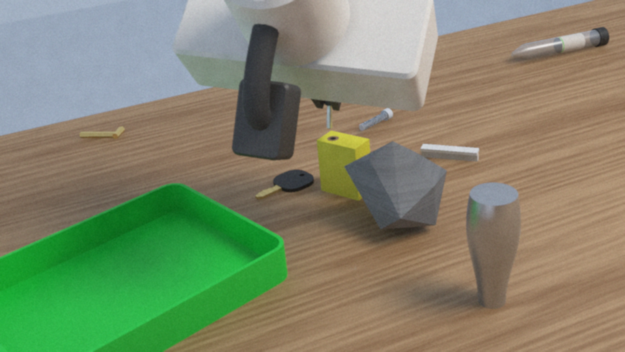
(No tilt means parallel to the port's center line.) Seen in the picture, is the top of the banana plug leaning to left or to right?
right

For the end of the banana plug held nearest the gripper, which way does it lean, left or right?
right

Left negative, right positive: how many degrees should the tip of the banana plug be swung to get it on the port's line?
5°

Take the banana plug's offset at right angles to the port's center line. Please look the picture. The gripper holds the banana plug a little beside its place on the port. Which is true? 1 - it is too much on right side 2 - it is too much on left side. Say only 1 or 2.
2

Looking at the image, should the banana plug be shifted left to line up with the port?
No
